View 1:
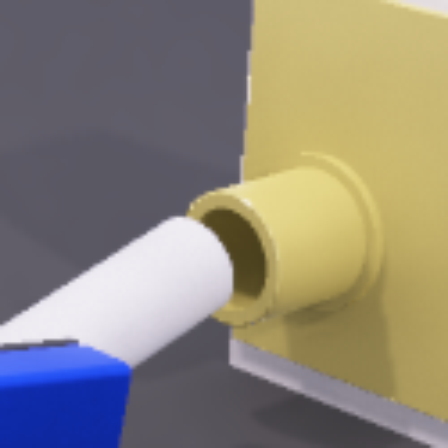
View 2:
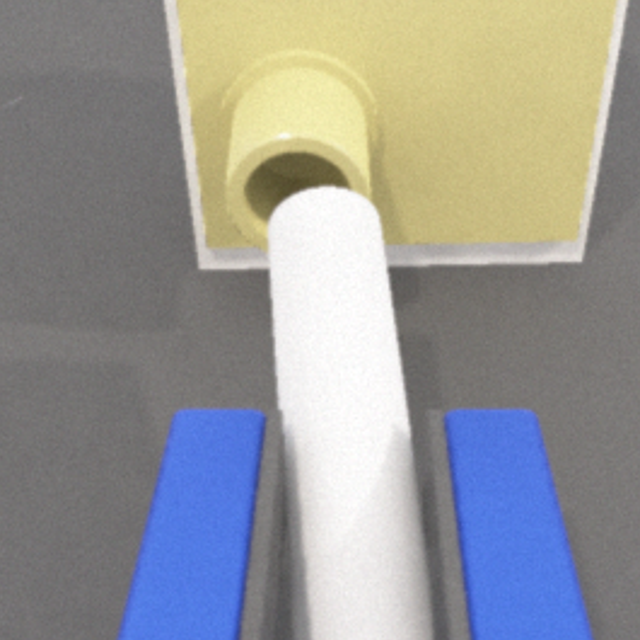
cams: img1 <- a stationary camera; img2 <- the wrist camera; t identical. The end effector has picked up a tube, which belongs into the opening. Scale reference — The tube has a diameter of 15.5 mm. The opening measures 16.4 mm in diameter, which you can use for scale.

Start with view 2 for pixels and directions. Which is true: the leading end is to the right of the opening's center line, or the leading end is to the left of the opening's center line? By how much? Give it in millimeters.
Right, 4 mm

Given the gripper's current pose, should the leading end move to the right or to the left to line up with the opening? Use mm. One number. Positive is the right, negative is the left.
-4

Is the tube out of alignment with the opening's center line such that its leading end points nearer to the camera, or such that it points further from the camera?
Nearer

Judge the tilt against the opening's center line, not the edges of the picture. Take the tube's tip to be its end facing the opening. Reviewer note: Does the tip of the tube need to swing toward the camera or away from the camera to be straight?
The tip needs to swing 12° away from the camera.

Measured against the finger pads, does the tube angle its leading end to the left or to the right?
Left

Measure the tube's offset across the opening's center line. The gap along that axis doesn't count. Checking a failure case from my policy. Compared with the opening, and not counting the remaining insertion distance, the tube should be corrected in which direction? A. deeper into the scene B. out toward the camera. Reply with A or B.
A

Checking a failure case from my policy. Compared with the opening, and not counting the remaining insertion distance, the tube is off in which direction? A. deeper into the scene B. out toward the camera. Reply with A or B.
B

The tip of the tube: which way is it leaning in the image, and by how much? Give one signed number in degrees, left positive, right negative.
4°
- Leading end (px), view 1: [193, 264]
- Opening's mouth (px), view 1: [227, 259]
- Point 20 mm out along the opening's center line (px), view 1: [138, 287]
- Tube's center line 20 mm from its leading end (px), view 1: [107, 321]
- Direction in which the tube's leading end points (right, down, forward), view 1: [0.67, -0.43, 0.60]
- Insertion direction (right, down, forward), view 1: [0.73, -0.22, 0.65]
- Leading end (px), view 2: [324, 229]
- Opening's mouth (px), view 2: [298, 200]
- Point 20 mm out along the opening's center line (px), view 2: [296, 281]
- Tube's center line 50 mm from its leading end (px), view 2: [357, 555]
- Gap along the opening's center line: 12 mm
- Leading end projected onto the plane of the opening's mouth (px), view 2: [323, 182]
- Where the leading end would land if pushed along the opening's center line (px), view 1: [247, 248]

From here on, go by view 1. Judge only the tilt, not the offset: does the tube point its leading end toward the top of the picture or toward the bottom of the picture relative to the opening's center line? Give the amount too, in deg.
Up, 12°
